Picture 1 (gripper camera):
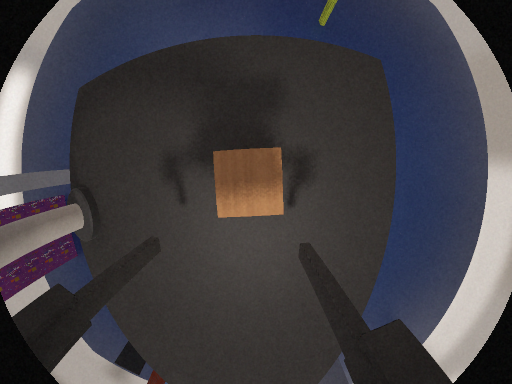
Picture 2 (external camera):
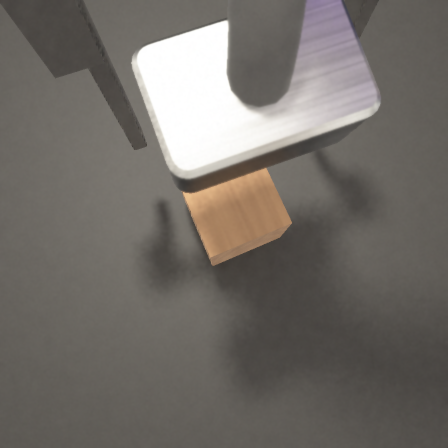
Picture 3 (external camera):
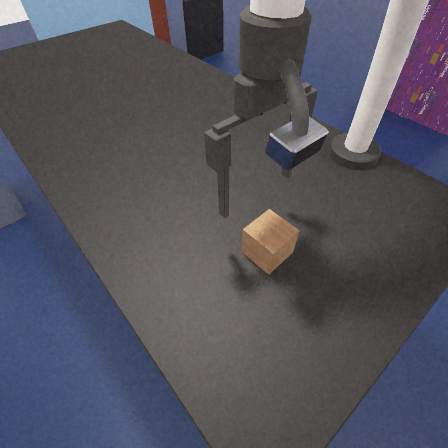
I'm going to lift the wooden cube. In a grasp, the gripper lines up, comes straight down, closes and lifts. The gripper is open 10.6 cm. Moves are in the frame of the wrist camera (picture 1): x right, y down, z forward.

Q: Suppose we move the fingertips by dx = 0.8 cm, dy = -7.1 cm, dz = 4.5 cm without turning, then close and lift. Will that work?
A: Yes

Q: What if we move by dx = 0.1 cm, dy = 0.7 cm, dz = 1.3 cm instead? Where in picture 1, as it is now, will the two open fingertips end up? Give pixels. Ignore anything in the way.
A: (169, 247) and (295, 252)

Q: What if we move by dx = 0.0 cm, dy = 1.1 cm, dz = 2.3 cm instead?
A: (174, 248) and (291, 252)
